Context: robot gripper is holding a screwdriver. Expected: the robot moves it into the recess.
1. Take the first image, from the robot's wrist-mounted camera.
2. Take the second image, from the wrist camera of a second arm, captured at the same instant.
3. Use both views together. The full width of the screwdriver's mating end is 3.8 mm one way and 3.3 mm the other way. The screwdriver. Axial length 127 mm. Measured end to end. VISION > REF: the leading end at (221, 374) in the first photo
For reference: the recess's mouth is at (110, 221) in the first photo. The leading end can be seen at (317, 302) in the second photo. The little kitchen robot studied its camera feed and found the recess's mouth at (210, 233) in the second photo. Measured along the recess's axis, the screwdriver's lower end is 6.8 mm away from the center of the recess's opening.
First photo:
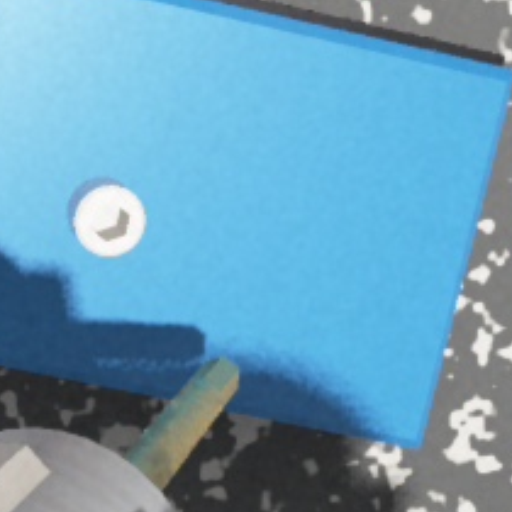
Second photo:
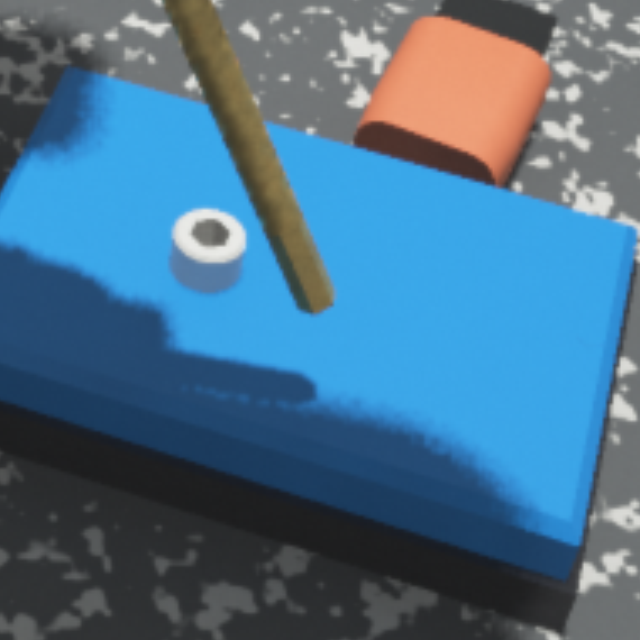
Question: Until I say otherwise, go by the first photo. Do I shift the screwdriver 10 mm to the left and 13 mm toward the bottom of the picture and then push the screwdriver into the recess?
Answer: No. That move goes the wrong way. Tilt the screwdriver's back end 27° to the right and 5° toward the bottom of the picture, pivoting on its leading end. Roll it 9° clockwise, as seen from its back end. Shift the screwdriver 10 mm to the left and 13 mm toward the top of the picture. Then push it straight in.
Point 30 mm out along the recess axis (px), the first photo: (189, 312)
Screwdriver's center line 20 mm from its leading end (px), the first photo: (176, 429)
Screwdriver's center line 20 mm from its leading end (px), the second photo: (244, 133)
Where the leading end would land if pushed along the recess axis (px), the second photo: (306, 351)
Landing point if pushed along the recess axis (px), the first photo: (202, 351)
